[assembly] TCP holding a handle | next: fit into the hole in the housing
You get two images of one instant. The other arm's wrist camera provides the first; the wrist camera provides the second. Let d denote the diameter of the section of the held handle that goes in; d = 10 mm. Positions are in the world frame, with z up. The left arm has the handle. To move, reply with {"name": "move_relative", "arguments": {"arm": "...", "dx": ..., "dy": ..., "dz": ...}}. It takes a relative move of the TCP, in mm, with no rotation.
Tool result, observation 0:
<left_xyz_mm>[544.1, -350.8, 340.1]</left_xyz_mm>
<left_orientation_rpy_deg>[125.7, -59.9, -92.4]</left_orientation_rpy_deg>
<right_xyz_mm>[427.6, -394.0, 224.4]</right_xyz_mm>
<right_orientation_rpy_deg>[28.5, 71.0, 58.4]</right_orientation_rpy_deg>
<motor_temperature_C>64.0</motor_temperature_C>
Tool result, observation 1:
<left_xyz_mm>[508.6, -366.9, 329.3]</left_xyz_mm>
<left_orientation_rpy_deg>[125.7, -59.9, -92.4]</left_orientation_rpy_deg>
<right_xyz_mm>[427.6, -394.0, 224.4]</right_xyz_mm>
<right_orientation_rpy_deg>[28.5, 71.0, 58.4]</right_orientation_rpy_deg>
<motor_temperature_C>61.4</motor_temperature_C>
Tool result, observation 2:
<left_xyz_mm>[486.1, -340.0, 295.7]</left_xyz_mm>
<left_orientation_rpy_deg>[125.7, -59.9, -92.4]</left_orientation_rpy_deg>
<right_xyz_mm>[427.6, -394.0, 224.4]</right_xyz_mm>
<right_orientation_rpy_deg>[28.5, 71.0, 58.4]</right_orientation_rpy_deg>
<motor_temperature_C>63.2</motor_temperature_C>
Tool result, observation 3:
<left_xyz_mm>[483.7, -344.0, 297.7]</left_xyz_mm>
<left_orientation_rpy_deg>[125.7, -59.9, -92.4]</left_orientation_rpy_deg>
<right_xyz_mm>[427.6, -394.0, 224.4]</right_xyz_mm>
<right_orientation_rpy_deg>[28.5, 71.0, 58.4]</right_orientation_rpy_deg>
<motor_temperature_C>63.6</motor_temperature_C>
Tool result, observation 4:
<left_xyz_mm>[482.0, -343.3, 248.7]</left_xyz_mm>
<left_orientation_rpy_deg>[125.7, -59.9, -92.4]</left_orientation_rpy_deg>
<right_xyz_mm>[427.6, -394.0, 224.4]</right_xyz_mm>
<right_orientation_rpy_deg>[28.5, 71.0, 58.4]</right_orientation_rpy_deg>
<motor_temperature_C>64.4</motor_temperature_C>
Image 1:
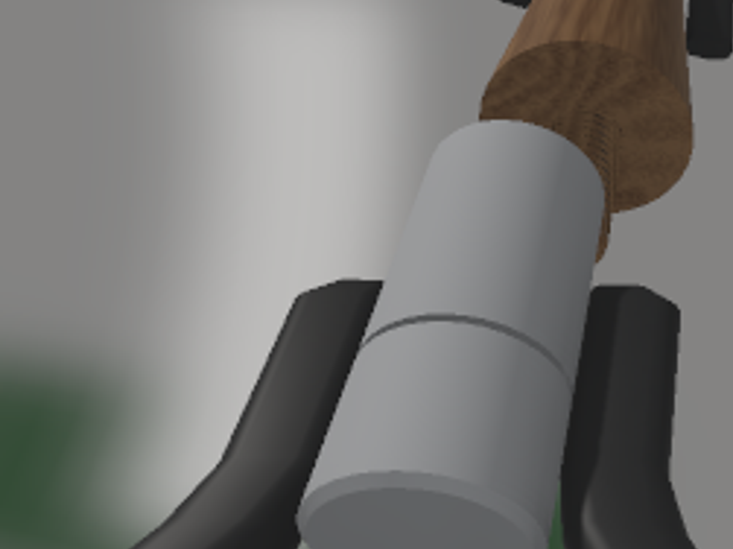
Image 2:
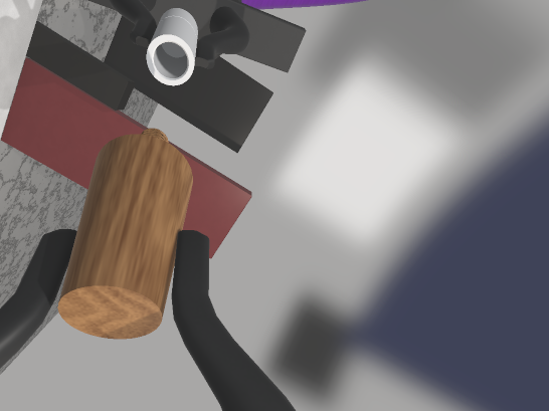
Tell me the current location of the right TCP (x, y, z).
[427.6, -394.0, 224.4]

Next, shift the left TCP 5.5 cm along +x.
{"name": "move_relative", "arguments": {"arm": "left", "dx": 55.0, "dy": 0.0, "dz": 0.0}}

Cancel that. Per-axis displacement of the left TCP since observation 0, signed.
[-62.1, 7.5, -91.4]
